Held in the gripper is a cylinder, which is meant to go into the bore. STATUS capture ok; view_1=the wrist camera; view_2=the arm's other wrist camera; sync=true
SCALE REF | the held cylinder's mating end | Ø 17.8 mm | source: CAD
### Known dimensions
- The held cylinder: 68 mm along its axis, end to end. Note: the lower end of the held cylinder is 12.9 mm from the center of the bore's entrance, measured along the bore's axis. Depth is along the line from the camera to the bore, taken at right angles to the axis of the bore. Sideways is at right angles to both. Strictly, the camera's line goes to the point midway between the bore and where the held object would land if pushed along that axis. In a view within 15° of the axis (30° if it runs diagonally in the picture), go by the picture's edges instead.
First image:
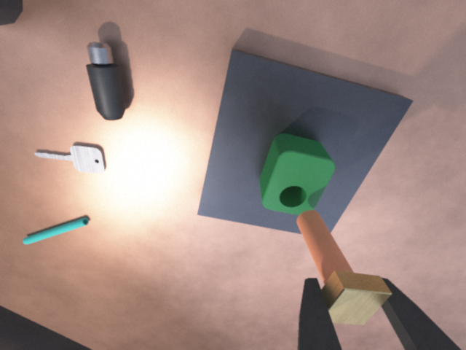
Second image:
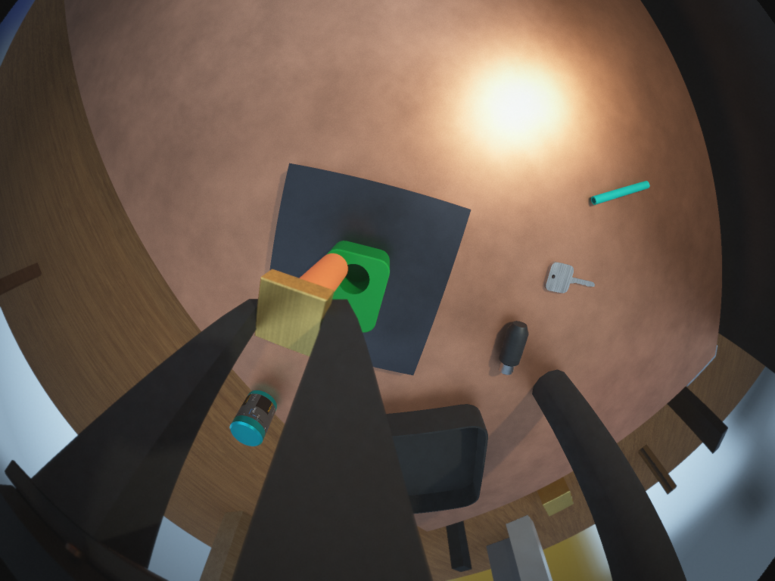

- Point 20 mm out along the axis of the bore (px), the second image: [349, 289]

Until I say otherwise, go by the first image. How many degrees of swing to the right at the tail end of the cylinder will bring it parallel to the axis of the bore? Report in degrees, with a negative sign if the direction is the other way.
-6

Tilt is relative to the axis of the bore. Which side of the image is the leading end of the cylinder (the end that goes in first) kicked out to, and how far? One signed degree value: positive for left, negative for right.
6°

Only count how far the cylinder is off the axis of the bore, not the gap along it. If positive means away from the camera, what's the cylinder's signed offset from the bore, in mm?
+14.3 mm

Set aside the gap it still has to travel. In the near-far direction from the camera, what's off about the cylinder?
It's too far from the camera.
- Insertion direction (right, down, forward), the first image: [0.00, -0.53, 0.85]
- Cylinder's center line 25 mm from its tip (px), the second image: [320, 282]
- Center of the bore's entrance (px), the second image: [353, 279]
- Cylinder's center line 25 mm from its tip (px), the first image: [321, 244]
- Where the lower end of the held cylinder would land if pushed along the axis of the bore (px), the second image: [337, 262]
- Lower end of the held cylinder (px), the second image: [333, 267]
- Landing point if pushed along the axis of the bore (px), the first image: [304, 208]

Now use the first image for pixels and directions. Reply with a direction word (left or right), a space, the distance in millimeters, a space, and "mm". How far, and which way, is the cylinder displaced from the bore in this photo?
right 5.7 mm

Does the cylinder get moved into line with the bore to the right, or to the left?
left
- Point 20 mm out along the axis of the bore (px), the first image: [298, 214]
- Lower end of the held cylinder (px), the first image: [308, 219]
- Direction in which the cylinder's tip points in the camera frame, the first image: [-0.10, -0.50, 0.86]
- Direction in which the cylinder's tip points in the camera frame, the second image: [0.10, -0.37, 0.92]
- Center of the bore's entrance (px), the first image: [292, 196]
